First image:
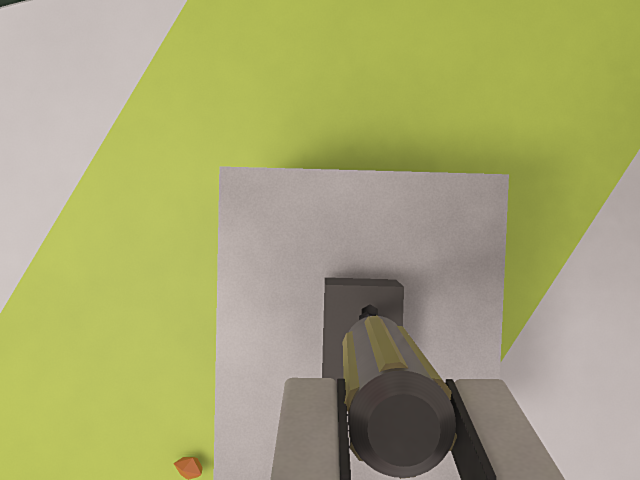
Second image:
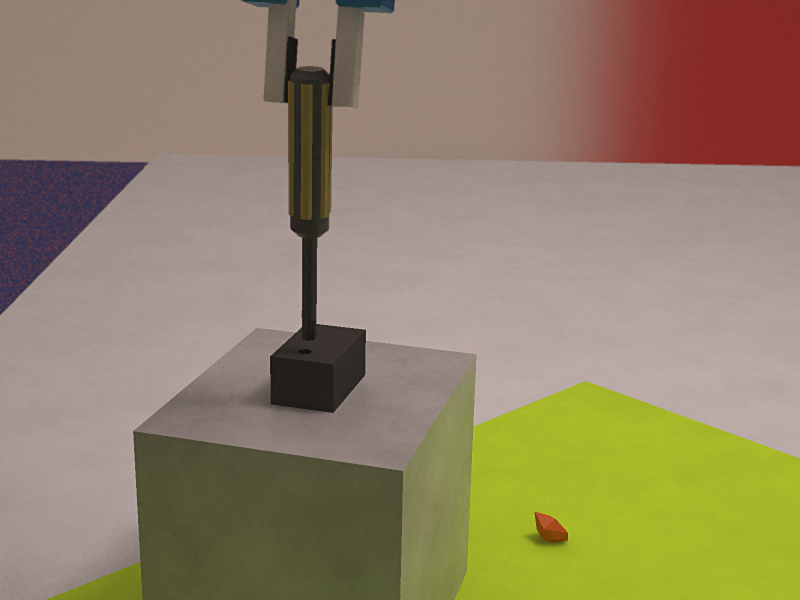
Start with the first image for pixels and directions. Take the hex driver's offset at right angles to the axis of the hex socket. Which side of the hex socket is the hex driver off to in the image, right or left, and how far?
Left, 1.6 mm

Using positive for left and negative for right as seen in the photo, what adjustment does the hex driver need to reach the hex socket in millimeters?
-1.6 mm

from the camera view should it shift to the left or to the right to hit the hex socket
to the right

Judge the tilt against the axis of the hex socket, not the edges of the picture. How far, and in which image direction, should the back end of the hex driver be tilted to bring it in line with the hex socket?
2° to the right

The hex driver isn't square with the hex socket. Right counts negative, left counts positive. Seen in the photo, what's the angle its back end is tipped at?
2°

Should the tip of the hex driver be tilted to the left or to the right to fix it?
The tip should be tilted to the left.

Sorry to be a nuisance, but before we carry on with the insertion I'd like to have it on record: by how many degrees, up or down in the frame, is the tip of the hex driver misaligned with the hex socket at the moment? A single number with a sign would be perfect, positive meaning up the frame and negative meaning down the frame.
-3°

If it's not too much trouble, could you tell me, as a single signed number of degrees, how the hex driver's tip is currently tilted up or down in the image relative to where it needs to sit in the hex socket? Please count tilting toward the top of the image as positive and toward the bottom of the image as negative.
-3°

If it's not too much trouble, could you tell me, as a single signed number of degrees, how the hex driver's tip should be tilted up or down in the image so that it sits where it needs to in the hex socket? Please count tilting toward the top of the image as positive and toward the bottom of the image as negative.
+3°

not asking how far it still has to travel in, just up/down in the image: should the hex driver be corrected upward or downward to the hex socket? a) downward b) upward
b
